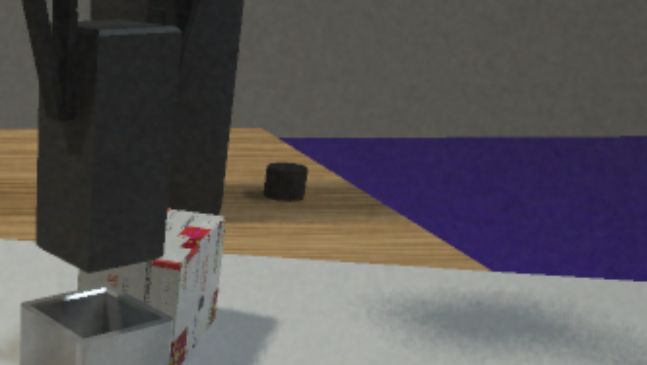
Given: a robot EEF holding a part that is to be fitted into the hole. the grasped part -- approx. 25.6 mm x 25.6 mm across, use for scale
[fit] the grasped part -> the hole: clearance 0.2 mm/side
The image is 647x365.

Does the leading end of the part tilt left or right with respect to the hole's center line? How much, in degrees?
0°
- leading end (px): x=98, y=254
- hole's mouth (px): x=95, y=311
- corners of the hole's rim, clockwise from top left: x=33, y=305, x=105, y=289, x=159, y=318, x=84, y=337
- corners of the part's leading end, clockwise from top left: x=41, y=249, x=107, y=236, x=157, y=259, x=88, y=273
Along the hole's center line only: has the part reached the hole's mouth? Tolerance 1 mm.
no
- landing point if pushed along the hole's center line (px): x=95, y=311
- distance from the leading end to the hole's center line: 0.1 mm
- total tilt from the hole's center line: 0°
